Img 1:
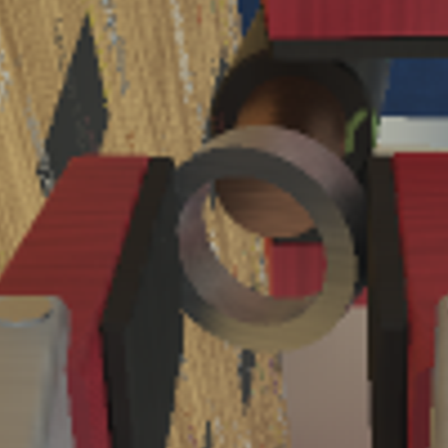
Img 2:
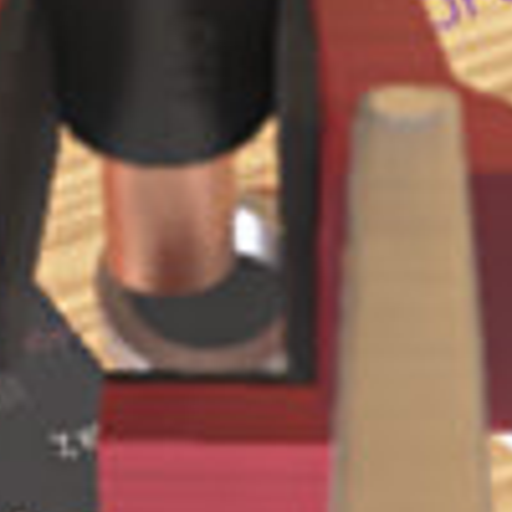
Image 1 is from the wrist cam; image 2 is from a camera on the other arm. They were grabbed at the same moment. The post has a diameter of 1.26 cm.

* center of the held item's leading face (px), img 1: (275, 227)
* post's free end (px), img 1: (273, 183)
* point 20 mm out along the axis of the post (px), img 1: (246, 264)
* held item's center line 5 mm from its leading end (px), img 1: (256, 245)
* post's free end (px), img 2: (170, 250)
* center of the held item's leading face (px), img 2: (209, 277)
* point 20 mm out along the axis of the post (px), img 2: (175, 393)
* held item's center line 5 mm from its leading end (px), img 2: (210, 303)
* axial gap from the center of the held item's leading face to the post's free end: 3.0 mm
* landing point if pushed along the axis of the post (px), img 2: (209, 254)
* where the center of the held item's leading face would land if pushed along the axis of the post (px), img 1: (279, 215)
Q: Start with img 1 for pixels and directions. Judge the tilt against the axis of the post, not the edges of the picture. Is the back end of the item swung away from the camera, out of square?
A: Yes
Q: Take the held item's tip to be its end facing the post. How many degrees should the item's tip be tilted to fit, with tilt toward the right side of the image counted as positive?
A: -15°
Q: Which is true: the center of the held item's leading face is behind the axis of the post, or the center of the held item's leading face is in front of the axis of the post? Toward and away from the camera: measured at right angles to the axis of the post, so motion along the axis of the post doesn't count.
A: behind
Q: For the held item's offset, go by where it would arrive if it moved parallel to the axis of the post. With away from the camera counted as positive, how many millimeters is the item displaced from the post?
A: 3.4 mm
